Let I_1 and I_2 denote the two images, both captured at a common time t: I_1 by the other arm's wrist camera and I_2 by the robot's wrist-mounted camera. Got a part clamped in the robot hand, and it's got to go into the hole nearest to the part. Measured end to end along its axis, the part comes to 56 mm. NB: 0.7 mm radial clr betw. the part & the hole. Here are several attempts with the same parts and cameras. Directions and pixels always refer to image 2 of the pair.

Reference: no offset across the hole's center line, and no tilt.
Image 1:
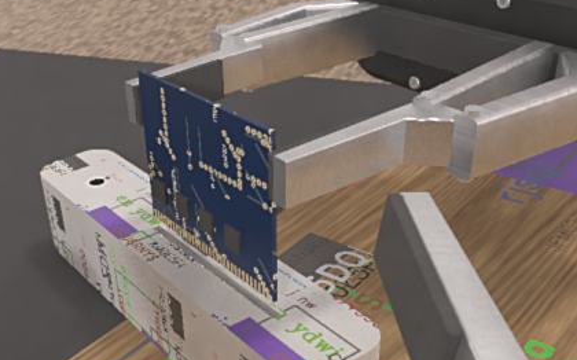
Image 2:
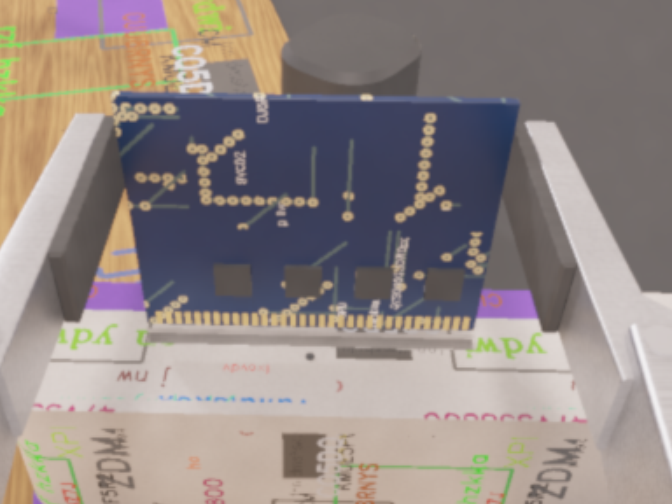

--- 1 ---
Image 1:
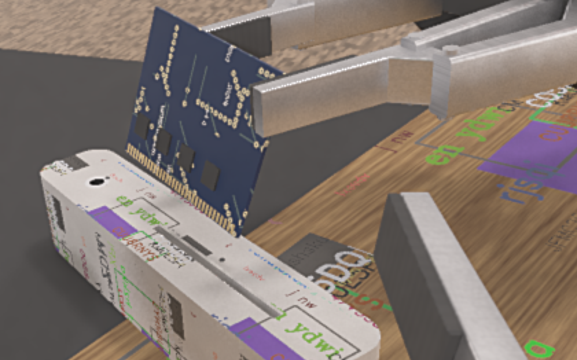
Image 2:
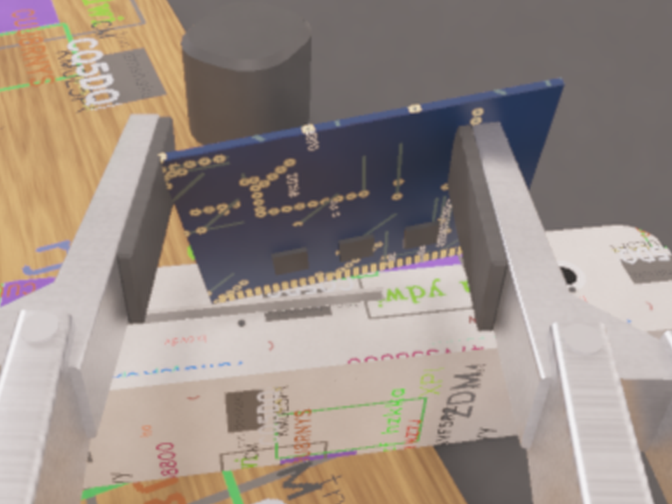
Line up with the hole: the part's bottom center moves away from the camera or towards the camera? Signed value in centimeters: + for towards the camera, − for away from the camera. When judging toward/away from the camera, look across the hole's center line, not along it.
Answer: -0.22

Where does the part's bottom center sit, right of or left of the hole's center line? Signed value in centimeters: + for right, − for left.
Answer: +2.82

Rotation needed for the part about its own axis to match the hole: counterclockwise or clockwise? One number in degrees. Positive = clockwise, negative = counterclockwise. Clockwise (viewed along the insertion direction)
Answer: +2

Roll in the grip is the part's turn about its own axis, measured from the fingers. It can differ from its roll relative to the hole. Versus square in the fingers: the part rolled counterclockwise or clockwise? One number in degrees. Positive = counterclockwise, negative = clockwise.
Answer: +12

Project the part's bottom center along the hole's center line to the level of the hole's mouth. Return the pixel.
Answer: (358, 316)

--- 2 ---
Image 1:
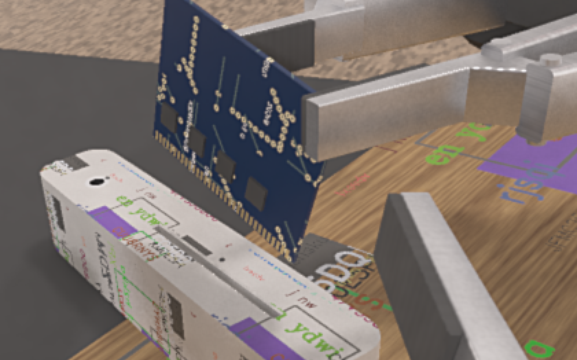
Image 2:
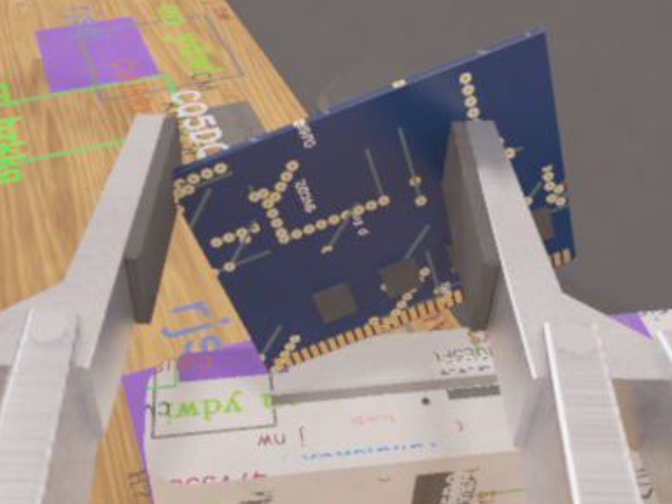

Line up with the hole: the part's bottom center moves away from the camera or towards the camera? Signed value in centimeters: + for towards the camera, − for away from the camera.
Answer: -0.40

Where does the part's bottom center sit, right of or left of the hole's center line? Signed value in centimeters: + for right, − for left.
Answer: -0.20

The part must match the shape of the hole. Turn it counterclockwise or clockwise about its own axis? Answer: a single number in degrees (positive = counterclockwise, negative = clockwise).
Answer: -5

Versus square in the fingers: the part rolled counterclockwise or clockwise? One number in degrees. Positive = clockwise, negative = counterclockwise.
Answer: -13

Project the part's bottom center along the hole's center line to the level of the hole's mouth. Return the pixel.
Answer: (409, 396)

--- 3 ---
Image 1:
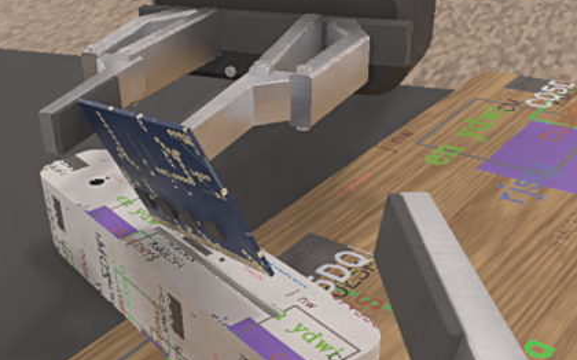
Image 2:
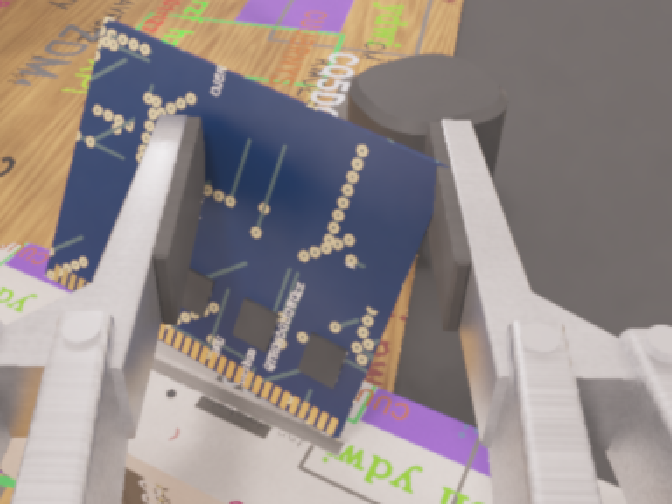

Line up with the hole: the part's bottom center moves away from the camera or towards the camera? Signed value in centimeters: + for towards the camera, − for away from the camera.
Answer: -0.05

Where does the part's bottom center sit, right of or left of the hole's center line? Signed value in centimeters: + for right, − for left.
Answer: +0.04

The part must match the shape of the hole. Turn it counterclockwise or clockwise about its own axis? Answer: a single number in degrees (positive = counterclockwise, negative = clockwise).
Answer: -2

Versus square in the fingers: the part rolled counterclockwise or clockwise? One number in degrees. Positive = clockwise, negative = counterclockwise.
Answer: +22

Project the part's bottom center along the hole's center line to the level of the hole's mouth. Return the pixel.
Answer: (187, 378)

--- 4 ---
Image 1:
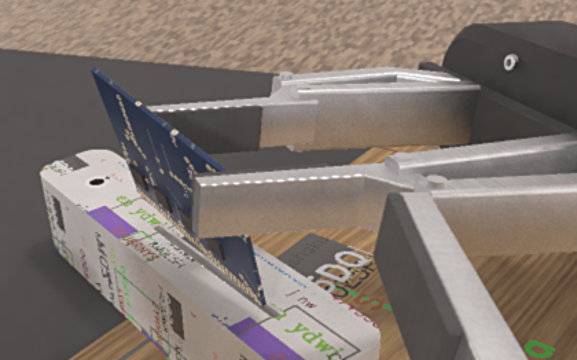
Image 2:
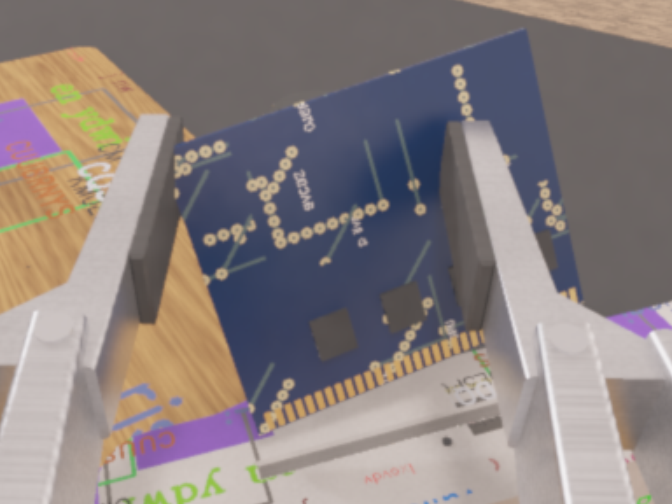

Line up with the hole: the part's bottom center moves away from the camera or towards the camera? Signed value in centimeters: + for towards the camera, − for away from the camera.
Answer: +0.41

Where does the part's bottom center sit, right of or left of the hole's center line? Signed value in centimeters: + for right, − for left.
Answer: -0.25

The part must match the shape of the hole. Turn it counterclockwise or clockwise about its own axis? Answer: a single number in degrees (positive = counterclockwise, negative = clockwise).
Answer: 0

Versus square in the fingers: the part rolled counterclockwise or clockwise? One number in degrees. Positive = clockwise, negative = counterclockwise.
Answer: -16

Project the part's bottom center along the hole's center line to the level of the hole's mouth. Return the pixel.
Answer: (423, 405)

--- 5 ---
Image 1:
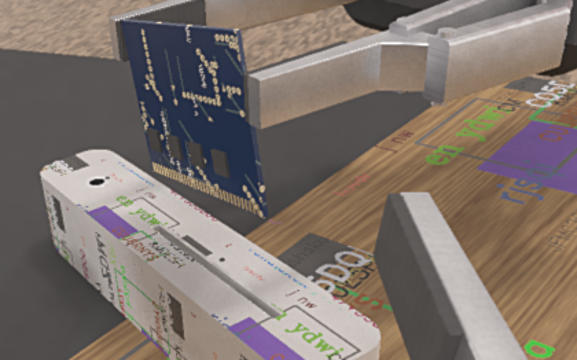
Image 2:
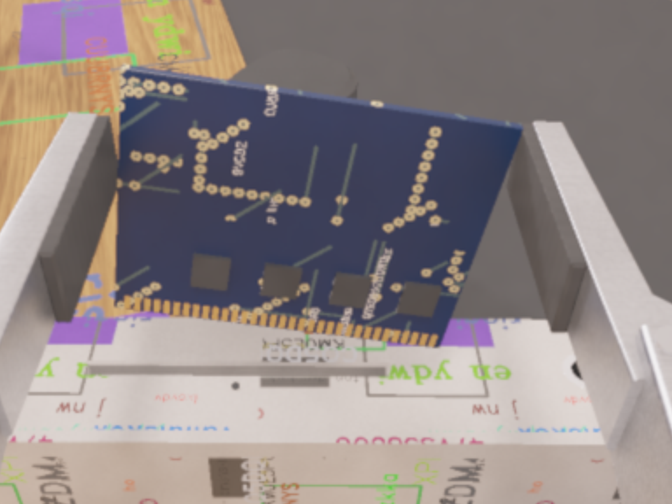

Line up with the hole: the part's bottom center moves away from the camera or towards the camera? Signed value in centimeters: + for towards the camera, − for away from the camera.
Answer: -0.73

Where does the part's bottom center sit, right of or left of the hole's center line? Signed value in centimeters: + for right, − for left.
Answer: +0.98

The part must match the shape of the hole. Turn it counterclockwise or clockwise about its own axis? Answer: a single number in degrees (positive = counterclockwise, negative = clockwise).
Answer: +1

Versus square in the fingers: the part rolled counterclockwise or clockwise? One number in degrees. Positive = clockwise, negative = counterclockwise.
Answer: 0

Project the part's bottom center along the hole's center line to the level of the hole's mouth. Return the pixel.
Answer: (280, 392)
